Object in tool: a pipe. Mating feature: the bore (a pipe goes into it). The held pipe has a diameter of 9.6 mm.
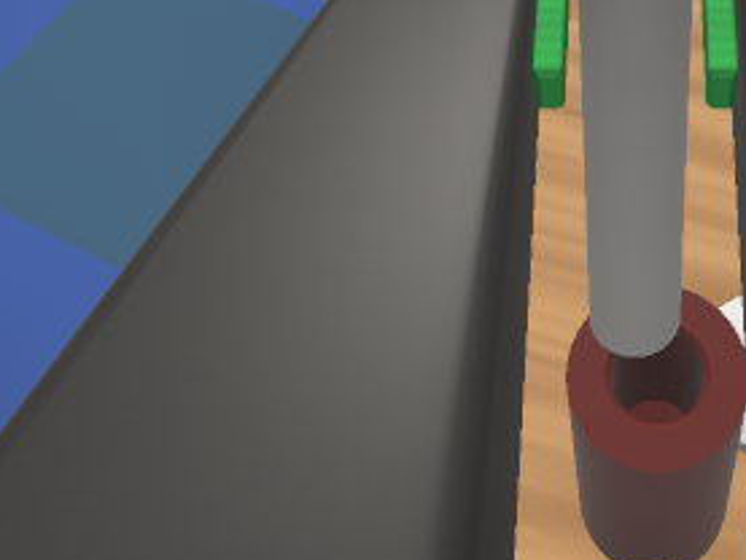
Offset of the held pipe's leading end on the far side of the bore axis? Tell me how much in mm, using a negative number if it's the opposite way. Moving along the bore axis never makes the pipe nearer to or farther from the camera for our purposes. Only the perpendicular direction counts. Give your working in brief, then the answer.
Tip at (634, 315), bore at (657, 373)
Gap along the axis ≈ 14.1 mm
Pushed straight in, it lands at (634, 367)
Its miss has a component of 5.5 px away from the camera
Scale that way ≈ 8.87 px/mm
Offset = 5.5 / 8.87 = 0.6 mm
Answer: +0.6
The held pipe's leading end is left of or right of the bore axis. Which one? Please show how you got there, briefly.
Tip at (634, 315), bore at (657, 373)
Gap along the axis ≈ 14.1 mm
Pushed straight in, it lands at (634, 367)
Its miss has a component of 23.0 px left
Scale that way ≈ 8.72 px/mm
Offset = 23.0 / 8.72 = 2.6 mm
Answer: left
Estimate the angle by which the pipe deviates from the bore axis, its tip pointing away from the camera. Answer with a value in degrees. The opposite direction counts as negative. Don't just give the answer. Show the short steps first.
If it were straight, the pipe would be seen about 23° from end-on
It's seen about 34° from end-on
Its top leans 34 - 23 = 11° away from the camera, so its tip points toward the camera
Answer: -11
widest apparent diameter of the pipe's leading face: 90 px
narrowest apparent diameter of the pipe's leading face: 79 px
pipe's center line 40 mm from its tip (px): (635, 36)
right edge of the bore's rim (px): (704, 374)
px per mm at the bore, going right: 8.7
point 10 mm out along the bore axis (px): (658, 337)
